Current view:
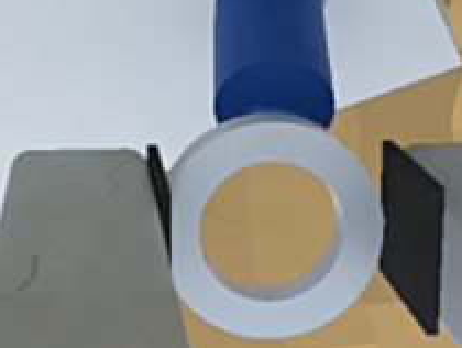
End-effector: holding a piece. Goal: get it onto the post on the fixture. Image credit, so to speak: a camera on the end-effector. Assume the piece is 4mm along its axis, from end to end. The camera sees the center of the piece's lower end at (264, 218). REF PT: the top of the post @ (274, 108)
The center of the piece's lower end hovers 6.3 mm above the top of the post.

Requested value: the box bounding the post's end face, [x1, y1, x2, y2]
[213, 60, 335, 154]
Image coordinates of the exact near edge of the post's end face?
(271, 60)
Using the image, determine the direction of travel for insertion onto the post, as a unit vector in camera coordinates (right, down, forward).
[0.08, -0.60, 0.80]
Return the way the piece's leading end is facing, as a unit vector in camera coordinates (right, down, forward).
[-0.02, -0.19, 0.98]
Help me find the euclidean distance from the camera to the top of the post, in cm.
12.3 cm
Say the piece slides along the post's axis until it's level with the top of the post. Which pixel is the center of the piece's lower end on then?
(262, 178)
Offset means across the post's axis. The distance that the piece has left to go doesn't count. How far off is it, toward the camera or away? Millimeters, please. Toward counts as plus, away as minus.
-9 mm
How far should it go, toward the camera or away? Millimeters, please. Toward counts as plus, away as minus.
+9 mm
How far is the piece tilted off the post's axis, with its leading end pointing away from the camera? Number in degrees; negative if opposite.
26
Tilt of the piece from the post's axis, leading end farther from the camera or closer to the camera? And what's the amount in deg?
farther, 26°
